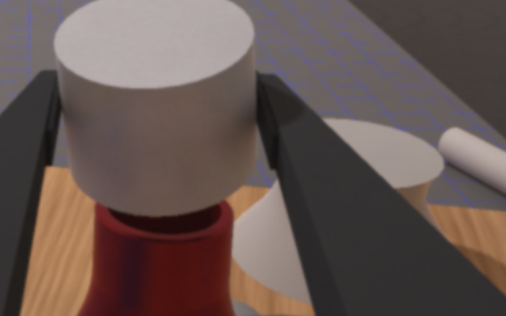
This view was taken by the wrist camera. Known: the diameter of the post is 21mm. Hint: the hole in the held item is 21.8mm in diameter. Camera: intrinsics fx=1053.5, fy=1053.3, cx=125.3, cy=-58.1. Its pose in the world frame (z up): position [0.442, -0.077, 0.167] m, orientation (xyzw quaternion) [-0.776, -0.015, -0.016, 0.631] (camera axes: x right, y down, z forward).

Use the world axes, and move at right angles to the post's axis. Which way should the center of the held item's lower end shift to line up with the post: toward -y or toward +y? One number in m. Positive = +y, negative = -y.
0.007
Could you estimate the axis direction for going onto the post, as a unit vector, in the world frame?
[0.00, 0.00, -1.00]
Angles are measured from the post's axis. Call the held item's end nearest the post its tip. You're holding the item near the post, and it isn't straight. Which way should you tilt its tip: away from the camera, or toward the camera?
toward
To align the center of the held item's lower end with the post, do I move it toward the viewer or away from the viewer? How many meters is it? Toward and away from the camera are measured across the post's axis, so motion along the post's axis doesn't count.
0.007 m away
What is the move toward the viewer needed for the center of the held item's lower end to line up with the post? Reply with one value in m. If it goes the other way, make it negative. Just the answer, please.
-0.007
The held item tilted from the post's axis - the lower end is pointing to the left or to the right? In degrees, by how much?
6 deg right
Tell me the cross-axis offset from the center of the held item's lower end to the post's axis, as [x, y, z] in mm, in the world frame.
[1.0, 7.0, 0.0]
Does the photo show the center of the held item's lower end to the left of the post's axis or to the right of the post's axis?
Left
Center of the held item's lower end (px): [162, 155]
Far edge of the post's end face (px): [165, 178]
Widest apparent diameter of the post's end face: 134 px
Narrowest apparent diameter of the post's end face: 60 px
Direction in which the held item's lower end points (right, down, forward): [0.08, 0.91, 0.42]
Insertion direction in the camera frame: [-0.04, 0.98, 0.20]
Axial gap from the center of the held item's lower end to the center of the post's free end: 0.011 m
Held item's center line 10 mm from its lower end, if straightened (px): [166, 88]
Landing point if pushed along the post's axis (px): [158, 228]
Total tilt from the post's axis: 15 deg
